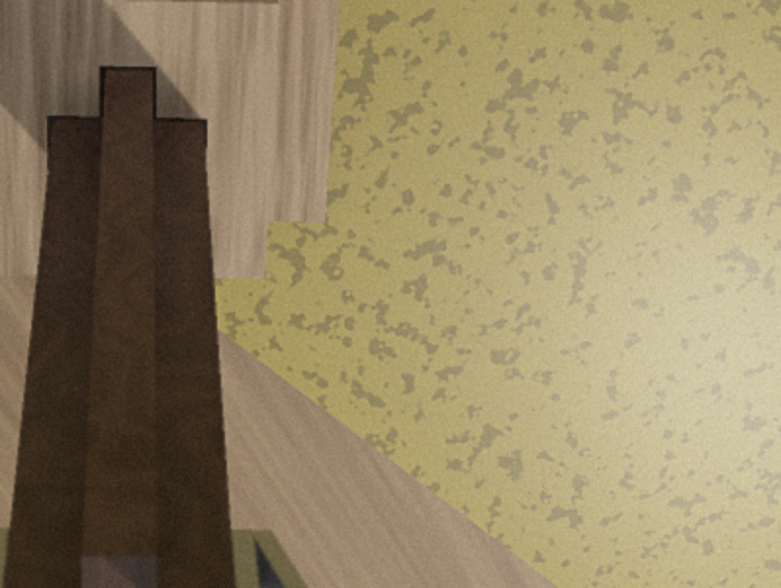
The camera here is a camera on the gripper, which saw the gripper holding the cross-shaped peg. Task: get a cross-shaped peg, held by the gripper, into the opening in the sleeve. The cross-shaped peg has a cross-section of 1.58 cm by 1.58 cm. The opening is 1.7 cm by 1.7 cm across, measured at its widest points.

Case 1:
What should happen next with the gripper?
It's lined up and straight, so guide it straight in.
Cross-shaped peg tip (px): (128, 142)
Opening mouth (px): (127, 144)
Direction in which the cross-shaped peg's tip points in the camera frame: [-0.03, -0.55, 0.83]
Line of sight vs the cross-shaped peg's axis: 21 degrees

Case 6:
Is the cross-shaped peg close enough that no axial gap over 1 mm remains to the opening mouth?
Yes
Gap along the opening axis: 0.2 mm
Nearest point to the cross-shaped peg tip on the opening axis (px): (127, 145)
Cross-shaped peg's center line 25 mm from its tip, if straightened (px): (128, 240)
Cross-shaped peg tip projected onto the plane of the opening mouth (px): (128, 141)
